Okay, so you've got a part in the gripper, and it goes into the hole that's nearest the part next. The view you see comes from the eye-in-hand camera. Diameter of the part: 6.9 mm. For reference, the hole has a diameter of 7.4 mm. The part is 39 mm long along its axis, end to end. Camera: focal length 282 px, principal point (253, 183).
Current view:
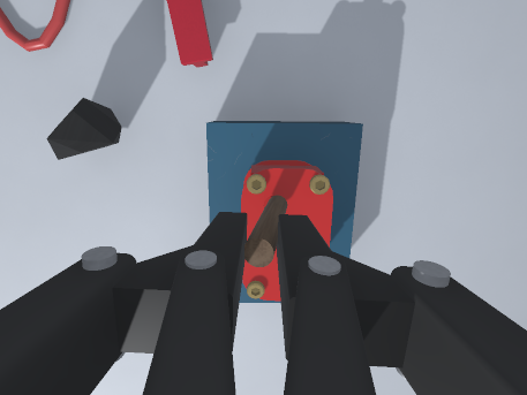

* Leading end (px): (277, 204)
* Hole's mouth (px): (273, 205)
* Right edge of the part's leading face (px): (287, 203)
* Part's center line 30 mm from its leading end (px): (264, 237)
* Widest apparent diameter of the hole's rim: 20 px
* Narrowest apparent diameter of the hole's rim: 19 px
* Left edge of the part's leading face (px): (268, 206)
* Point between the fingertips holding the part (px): (262, 233)
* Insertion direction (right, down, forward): [0.01, -0.24, 0.97]
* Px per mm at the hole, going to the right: 2.8
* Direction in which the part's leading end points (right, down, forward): [0.19, -0.20, 0.96]
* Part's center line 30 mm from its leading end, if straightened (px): (286, 243)
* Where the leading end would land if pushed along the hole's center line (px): (277, 202)

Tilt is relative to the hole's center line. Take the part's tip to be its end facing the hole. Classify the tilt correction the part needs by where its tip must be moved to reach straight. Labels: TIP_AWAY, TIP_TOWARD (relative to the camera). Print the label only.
TIP_TOWARD

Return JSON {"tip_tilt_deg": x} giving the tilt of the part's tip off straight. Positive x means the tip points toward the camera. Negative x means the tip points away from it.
{"tip_tilt_deg": -5}

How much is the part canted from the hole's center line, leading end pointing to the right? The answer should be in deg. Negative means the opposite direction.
10

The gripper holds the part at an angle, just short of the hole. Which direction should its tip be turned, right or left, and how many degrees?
Left, 10 degrees
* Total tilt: 11°
